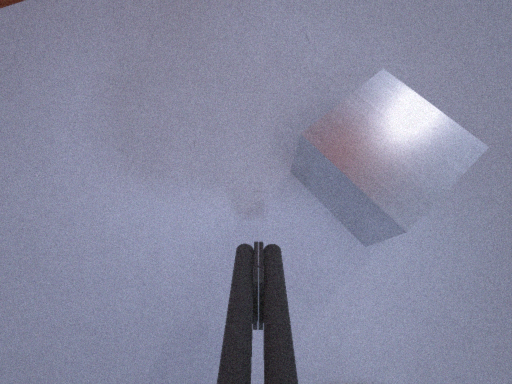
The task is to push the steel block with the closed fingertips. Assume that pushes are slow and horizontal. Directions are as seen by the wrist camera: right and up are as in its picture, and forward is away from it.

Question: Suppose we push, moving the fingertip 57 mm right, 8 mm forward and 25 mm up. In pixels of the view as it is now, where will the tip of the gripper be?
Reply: (387, 202)

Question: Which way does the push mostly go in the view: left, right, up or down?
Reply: right

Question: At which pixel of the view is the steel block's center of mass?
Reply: (373, 161)

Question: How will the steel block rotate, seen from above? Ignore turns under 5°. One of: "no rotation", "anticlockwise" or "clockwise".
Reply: anticlockwise

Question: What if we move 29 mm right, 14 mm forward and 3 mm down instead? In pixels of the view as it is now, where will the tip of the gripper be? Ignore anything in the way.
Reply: (320, 262)

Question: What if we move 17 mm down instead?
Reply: (258, 305)

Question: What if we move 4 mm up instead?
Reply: (258, 253)

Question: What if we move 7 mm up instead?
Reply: (258, 247)

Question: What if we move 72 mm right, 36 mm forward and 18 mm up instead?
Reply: (388, 212)

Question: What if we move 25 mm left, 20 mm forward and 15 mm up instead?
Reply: (206, 221)
